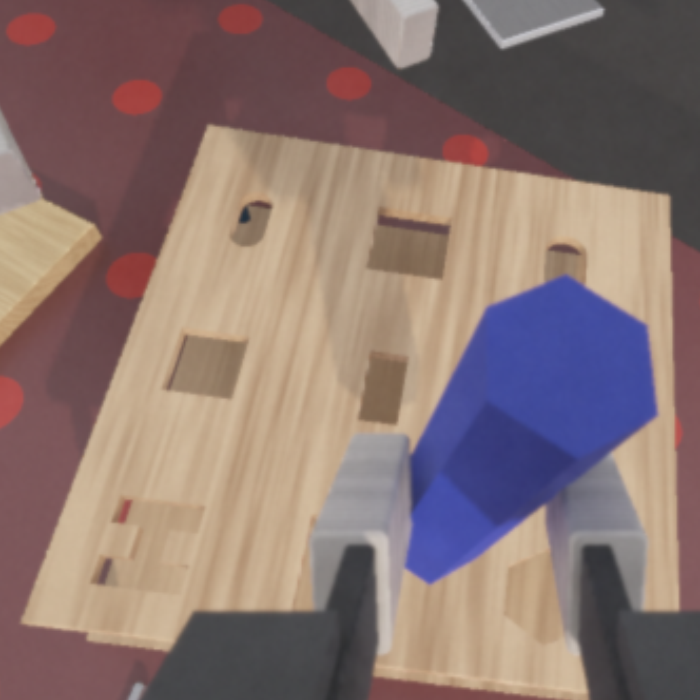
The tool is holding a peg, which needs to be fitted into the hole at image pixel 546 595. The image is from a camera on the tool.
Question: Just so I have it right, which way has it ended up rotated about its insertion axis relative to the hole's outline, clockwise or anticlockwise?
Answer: Anticlockwise
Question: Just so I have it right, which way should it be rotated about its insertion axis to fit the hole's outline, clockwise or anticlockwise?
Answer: Clockwise
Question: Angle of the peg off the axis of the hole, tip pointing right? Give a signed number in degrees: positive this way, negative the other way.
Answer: -7
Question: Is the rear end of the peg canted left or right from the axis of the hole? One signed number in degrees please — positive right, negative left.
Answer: 7
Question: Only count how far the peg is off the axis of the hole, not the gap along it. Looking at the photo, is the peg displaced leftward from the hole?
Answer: Yes
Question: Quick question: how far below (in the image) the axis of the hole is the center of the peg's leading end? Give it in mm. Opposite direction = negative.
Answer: -8.8
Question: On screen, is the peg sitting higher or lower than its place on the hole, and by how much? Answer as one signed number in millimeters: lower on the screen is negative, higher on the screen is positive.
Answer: +8.8 mm
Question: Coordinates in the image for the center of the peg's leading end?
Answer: (431, 529)
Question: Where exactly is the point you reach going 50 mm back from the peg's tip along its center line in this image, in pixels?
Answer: (490, 458)
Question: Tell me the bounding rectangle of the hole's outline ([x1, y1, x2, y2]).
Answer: [504, 549, 587, 643]
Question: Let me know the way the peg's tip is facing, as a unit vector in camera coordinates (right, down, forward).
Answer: [-0.23, 0.46, 0.86]
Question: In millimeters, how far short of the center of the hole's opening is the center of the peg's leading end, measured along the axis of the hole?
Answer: Hard to tell from nearly end-on: probably 17 to 37 mm. A look from the side would help.
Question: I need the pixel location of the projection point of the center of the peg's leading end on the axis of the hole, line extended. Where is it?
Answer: (569, 577)
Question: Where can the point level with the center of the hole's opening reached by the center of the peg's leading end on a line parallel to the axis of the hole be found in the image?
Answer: (426, 553)
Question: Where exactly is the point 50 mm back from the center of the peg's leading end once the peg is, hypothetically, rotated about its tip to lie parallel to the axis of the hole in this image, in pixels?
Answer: (448, 454)
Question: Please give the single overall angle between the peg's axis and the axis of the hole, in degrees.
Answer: 7°
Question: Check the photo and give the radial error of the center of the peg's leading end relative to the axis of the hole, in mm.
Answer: 29.8 mm
